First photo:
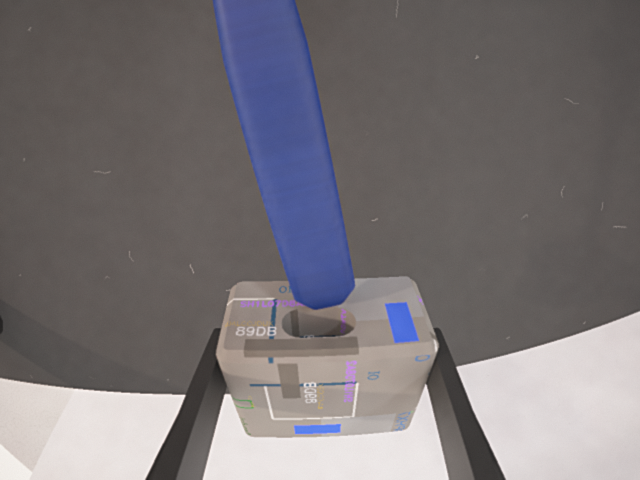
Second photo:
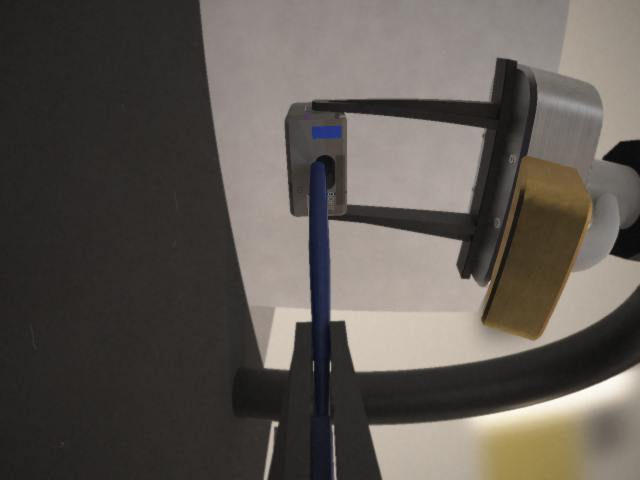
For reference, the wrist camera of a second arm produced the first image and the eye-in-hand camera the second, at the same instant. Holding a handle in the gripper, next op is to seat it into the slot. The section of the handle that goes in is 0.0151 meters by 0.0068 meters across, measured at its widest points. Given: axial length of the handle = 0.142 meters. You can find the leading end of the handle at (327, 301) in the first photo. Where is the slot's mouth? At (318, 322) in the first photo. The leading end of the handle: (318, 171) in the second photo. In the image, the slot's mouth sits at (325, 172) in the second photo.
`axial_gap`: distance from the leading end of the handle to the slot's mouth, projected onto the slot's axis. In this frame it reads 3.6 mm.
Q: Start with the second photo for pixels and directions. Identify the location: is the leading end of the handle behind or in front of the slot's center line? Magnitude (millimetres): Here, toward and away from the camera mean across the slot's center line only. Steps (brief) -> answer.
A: The second photo: leading end at (318, 171), slot at (325, 172)
The first photo: leading end at (327, 301), slot at (318, 322)
Let g be the gap along the axis, d the offset away from the second photo's camera, and s the offset to the right in the second photo
s ≈ -3.3 mm
In the second photo it looks -1.0 mm out along the axis: 0.34 g + 0.94 d + 0.03 s = -1.0
In the first photo it looks 4.9 mm out along the axis: 0.7 g - 0.03 d - 0.72 s = 4.9
Solving: g = 3.5 mm, d = -2.2 mm
=> 2.2 mm in front
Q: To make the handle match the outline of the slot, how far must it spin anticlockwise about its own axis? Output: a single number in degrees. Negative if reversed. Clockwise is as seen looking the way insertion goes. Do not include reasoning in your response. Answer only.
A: -4
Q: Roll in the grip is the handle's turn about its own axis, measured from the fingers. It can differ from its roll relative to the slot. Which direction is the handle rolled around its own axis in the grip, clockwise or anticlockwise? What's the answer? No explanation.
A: anticlockwise
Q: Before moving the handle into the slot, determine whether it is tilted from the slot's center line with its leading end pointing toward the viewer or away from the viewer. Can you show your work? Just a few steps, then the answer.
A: If it were straight, the handle would be seen about 20° from end-on
It's seen about 30° from end-on
Its tail end leans 30 - 20 = 10° away from the viewer, so its leading end points toward the viewer
=> toward
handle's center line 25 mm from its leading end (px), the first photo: (304, 213)
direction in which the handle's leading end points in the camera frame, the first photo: [0.19, 0.83, 0.52]
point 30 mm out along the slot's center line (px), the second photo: (327, 197)
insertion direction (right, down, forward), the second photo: [-0.02, -0.50, 0.87]
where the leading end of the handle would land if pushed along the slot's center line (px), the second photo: (318, 168)
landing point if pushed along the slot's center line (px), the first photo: (327, 312)
